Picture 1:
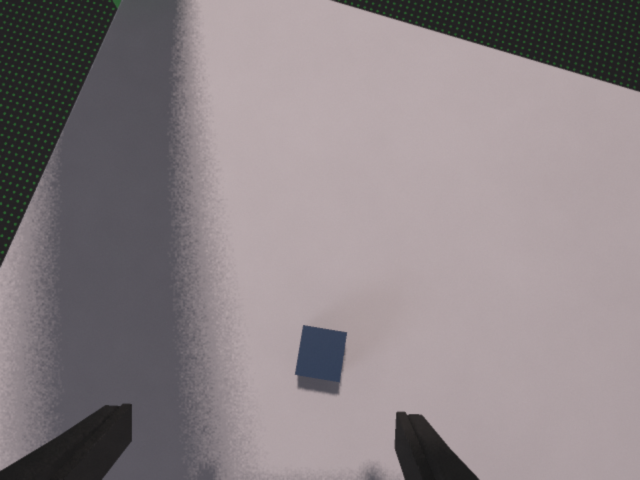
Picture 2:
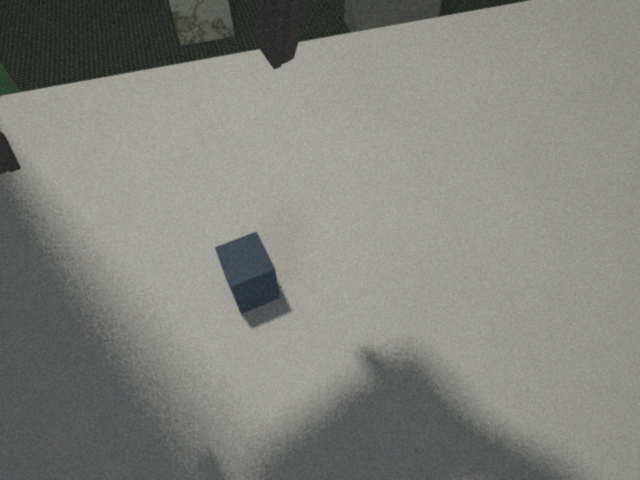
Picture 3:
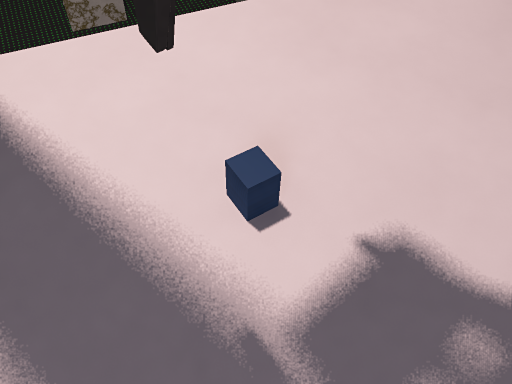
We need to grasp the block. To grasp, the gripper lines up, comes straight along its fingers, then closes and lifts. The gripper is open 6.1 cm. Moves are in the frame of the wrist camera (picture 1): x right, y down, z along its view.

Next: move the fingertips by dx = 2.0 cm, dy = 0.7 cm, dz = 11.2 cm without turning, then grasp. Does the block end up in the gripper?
Yes.

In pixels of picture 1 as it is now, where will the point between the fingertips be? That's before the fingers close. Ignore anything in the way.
(334, 346)

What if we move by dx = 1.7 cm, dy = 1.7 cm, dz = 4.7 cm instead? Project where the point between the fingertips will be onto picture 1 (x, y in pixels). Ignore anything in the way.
(331, 421)

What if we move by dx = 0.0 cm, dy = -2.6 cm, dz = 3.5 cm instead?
(278, 294)
